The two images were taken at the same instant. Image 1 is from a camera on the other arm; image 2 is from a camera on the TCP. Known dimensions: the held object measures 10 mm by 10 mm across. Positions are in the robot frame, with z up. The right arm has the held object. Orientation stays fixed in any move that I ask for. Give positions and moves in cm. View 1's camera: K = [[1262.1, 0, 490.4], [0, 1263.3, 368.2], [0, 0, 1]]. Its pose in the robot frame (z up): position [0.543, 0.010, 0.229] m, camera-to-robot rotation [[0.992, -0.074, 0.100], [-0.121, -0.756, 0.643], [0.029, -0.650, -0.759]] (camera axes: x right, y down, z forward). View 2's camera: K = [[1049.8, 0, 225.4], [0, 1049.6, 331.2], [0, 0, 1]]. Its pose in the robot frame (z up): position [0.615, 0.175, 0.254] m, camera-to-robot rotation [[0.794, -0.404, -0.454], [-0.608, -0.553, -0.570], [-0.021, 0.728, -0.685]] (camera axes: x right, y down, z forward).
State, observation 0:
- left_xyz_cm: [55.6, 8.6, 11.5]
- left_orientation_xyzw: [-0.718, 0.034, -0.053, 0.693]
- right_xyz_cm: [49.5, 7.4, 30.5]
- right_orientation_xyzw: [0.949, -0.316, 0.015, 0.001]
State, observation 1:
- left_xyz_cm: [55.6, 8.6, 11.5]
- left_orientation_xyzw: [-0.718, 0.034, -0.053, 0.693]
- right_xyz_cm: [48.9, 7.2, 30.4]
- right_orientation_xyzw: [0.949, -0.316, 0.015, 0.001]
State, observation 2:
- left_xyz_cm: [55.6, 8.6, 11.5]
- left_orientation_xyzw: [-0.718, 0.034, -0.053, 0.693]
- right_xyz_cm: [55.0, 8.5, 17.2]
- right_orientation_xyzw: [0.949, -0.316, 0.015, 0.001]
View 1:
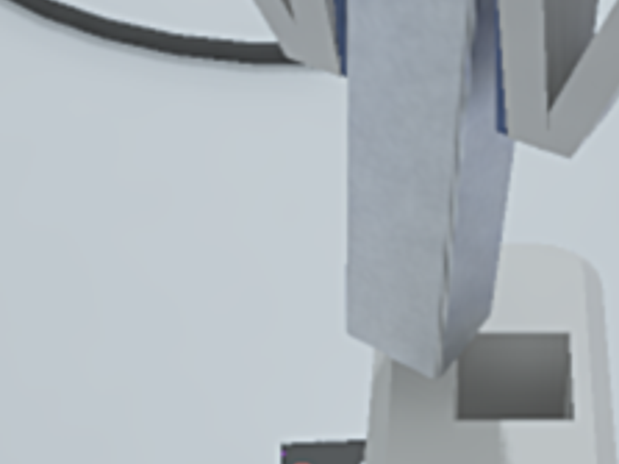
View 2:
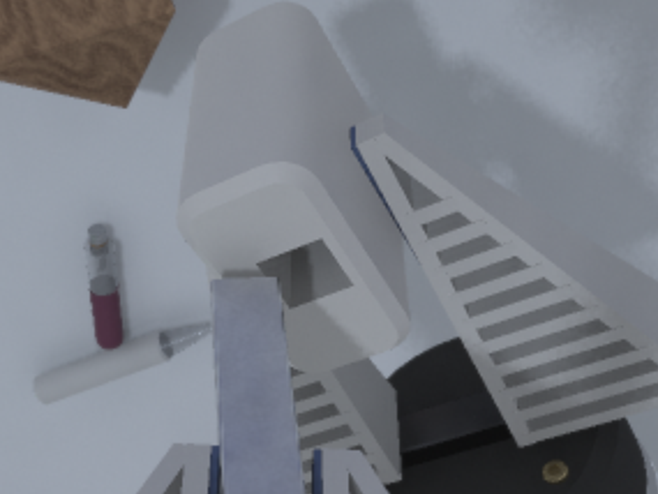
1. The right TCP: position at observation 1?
[48.9, 7.2, 30.4]

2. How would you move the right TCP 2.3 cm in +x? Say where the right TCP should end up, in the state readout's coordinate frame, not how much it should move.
[57.3, 8.5, 17.2]

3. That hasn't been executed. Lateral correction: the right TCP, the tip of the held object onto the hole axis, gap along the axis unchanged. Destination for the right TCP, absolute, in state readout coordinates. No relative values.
[55.8, 8.1, 17.2]
